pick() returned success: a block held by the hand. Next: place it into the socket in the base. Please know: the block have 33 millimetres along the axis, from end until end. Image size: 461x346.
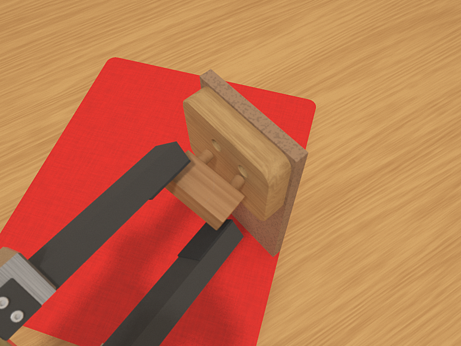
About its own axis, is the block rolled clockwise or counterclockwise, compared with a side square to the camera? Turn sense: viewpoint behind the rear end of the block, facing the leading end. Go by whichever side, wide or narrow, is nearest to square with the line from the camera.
Counterclockwise
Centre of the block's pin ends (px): [224, 166]
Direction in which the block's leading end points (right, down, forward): [0.57, -0.63, 0.52]

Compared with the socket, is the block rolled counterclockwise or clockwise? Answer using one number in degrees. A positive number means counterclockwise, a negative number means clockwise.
-13
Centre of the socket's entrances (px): [229, 158]
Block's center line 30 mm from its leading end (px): [194, 198]

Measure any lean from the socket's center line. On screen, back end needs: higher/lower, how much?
Higher, 8°

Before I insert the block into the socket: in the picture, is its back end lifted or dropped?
Dropped

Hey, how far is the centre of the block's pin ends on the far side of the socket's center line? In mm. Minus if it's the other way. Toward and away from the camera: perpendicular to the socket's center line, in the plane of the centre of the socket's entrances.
5

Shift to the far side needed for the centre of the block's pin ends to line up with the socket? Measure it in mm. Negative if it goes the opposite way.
-5
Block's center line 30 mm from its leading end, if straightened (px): [186, 195]

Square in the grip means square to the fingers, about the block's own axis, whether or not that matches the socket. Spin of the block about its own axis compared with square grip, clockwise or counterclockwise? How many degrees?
Counterclockwise, 32°

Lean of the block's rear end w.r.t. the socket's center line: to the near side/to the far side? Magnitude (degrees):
Near side, 14°

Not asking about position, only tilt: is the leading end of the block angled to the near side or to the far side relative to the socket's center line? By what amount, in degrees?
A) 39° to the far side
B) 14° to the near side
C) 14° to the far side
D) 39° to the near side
C
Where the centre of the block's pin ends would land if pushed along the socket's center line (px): [229, 162]
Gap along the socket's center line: 4 mm
